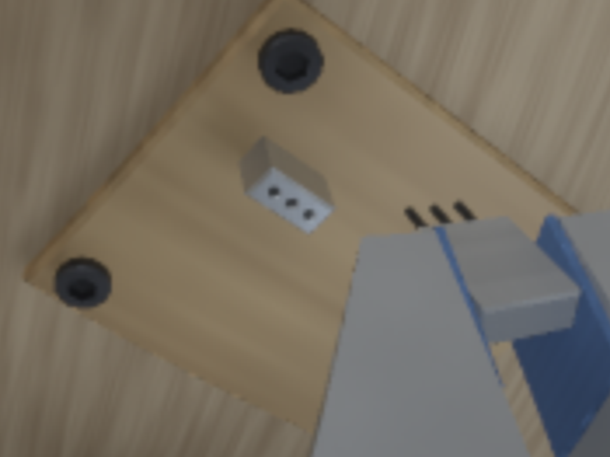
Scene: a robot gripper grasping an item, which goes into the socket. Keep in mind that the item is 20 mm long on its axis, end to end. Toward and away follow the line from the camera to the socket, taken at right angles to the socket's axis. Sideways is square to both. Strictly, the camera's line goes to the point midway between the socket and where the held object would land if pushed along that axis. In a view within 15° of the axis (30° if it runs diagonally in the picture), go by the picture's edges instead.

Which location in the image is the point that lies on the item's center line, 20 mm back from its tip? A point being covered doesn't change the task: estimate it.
(529, 318)
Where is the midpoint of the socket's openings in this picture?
(291, 204)
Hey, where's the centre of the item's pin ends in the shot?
(434, 208)
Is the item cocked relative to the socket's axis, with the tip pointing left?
Yes
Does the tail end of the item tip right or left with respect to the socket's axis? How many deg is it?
Right, 6°
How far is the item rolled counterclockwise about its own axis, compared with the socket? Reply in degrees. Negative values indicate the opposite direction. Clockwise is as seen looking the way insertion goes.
38
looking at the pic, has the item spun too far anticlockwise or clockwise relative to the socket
anticlockwise
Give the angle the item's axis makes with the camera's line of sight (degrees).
35°
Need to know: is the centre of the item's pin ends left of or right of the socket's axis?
Right
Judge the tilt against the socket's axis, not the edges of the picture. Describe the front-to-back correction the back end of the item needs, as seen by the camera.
Leaning away from the camera
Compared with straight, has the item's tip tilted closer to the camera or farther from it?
Farther from the camera.
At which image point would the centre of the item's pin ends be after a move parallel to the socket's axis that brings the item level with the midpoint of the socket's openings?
(404, 154)
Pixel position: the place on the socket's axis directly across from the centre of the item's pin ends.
(307, 263)
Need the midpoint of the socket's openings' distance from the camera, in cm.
9.1 cm
